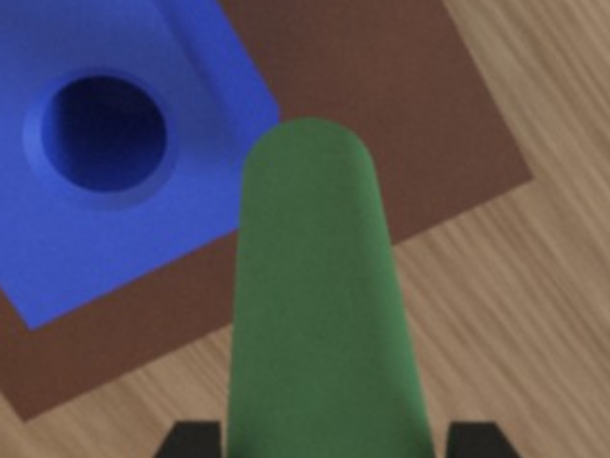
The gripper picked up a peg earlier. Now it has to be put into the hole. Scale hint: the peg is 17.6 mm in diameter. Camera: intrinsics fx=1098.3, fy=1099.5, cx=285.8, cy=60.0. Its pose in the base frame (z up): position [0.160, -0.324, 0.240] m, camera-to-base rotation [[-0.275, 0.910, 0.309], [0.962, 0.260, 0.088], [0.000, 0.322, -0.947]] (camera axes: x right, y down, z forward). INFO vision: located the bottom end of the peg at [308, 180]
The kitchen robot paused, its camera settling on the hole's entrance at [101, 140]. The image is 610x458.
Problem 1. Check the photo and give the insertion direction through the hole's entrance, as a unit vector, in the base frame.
[0.00, 0.00, -1.00]
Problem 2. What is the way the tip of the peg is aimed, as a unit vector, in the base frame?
[0.01, -0.01, -1.00]
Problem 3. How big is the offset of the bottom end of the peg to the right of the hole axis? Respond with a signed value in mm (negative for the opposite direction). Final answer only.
+28.4
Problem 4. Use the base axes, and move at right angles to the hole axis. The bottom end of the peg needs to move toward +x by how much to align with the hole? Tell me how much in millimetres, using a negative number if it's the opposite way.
+6.3
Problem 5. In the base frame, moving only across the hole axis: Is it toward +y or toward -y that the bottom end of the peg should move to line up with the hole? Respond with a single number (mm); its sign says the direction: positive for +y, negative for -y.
-28.0
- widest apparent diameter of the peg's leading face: 133 px
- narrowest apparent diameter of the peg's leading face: 121 px
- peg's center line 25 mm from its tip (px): [315, 276]
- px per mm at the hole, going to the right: 7.2
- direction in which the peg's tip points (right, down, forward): [-0.01, -0.32, 0.95]
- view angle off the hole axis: 25 degrees
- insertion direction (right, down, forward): [0.00, -0.32, 0.95]
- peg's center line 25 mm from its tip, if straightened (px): [312, 276]
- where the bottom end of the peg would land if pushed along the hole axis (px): [306, 151]
